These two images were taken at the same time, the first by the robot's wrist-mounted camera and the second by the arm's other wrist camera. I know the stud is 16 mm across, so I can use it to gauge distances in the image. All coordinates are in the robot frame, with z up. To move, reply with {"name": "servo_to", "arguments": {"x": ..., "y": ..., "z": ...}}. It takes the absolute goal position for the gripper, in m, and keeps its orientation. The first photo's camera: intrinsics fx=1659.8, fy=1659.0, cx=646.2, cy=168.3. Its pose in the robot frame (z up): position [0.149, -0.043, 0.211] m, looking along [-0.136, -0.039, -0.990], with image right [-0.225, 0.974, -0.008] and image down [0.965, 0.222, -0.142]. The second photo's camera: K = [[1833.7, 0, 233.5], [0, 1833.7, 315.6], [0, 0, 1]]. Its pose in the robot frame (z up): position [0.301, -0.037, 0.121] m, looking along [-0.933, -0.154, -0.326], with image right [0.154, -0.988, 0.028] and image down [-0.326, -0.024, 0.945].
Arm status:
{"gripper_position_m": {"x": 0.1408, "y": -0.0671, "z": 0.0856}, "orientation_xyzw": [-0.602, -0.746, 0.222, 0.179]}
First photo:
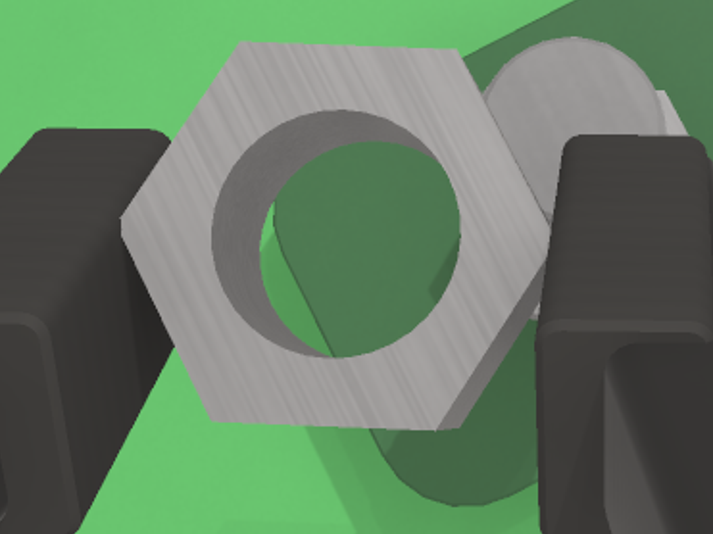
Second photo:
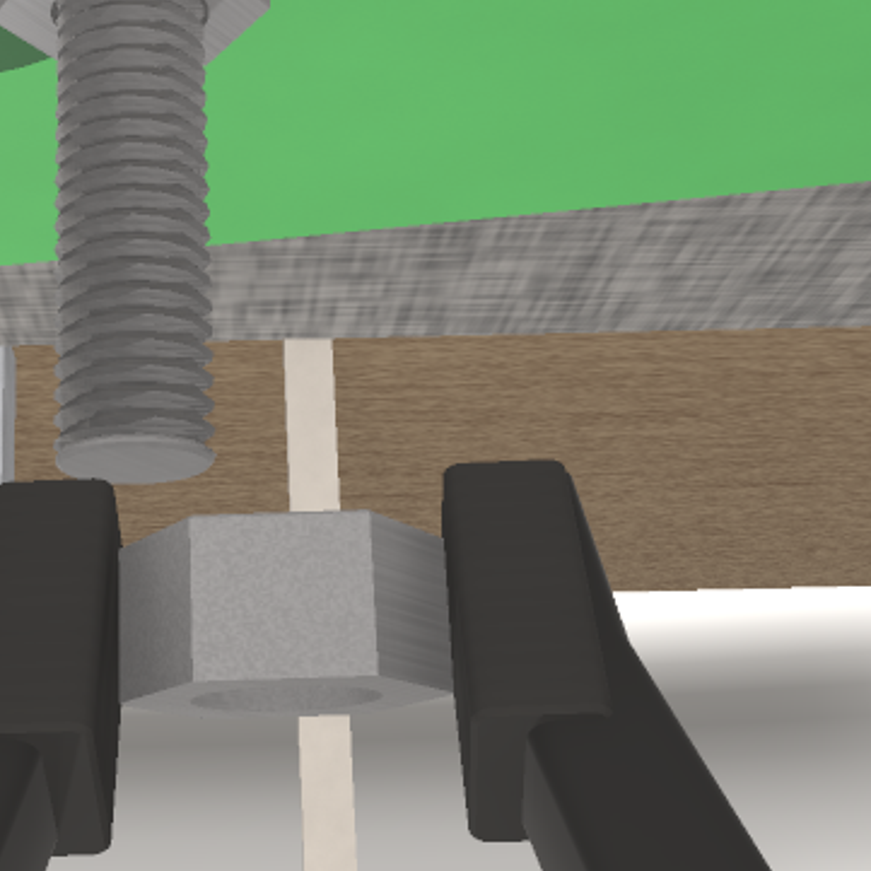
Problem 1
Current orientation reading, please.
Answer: [-0.602, -0.746, 0.222, 0.179]
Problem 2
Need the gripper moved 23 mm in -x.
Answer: {"name": "servo_to", "arguments": {"x": 0.1178, "y": -0.0671, "z": 0.0856}}
